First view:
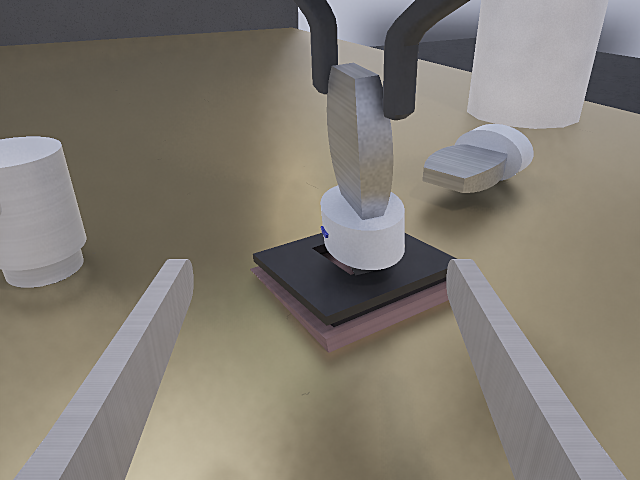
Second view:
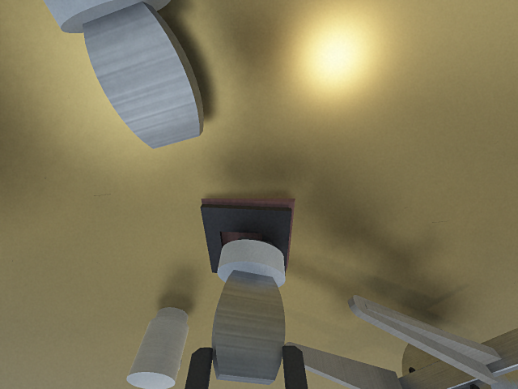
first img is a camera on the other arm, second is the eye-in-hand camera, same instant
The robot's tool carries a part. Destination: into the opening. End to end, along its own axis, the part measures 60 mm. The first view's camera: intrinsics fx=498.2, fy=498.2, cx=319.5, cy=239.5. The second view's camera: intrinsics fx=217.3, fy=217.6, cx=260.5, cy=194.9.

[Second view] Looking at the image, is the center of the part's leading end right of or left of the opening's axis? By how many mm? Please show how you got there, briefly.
Tip at [253, 246], opening at [241, 243]
Gap along the axis ≈ 1.3 mm
Pushed straight in, it lands at [253, 244]
Its miss has a component of 12.1 px right
Scale that way ≈ 1.72 px/mm
Offset = 12.1 / 1.72 = 7.0 mm
Answer: 7.0 mm right
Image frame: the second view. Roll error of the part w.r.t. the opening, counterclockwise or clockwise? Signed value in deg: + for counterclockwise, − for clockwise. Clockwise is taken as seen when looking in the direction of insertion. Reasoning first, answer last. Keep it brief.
Across its tip, its midline runs from [238, 243] to [268, 249]
Matched to the opening, that would run from [238, 246] to [268, 246]
So it's rolled about 16° clockwise
Answer: -16
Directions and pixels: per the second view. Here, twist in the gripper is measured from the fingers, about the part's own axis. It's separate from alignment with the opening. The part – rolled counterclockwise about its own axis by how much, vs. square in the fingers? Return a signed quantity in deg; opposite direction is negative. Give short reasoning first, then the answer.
Across its tip, its midline runs from [238, 243] to [268, 249]
Square in the fingers, that would run from [238, 246] to [268, 246]
So it's rolled about 16° clockwise
Answer: -16
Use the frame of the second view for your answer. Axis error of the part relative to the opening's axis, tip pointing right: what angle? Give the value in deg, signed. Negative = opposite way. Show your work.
Tip at [253, 246]
50 mm back along its center line: [247, 346]
If it were straight, that would be at [241, 342]
The difference has a component of 7.3 px right
At about 2.57 px/mm, that's 7.3 / 2.57 = 2.8 mm
Its tail end leans asin(2.8 / 50) = 3° that way, so its tip points left
Answer: -3
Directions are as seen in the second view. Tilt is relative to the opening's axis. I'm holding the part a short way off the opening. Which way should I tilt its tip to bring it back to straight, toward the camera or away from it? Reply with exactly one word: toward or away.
away
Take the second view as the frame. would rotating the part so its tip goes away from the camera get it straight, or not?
yes
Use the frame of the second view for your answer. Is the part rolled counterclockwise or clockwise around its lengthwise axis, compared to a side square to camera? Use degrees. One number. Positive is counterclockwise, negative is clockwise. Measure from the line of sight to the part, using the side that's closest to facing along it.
-13
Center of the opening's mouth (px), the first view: [351, 253]
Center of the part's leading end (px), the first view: [364, 257]
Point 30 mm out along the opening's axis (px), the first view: [349, 169]
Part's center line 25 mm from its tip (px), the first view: [360, 188]
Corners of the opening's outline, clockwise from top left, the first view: [311, 247], [352, 234], [394, 258], [350, 274]
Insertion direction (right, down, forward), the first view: [0.05, 0.90, 0.43]
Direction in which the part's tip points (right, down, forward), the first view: [0.09, 0.86, 0.50]
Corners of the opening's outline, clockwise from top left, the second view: [219, 231], [262, 233], [262, 255], [222, 253]
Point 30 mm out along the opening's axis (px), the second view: [232, 290]
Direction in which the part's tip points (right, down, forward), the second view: [0.02, -0.61, 0.80]
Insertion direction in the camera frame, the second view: [0.07, -0.54, 0.84]
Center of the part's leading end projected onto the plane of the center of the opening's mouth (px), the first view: [364, 261]
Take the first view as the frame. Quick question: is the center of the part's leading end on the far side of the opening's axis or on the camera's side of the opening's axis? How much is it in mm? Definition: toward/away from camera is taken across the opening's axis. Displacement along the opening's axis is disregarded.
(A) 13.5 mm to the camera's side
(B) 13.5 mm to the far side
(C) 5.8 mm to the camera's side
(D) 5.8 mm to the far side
C
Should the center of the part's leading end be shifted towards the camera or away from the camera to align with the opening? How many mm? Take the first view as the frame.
5.8 mm away
